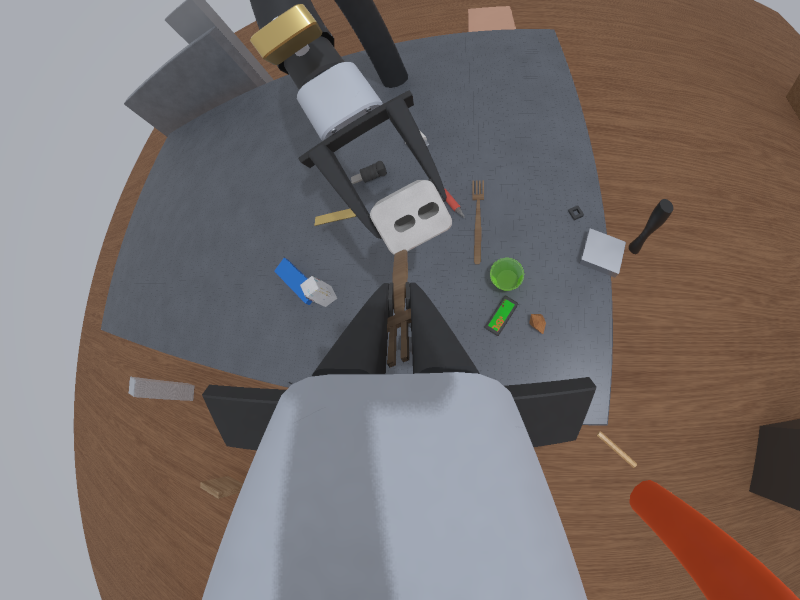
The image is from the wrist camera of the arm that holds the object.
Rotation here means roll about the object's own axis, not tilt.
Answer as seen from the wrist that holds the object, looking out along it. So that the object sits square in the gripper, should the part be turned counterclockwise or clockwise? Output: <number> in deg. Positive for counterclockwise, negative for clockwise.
-24

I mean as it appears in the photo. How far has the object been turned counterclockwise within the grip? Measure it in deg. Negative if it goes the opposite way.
24

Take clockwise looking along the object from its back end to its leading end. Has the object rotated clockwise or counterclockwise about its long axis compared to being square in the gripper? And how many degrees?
24 deg counterclockwise

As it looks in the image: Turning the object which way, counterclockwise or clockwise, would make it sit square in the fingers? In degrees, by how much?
24 deg clockwise
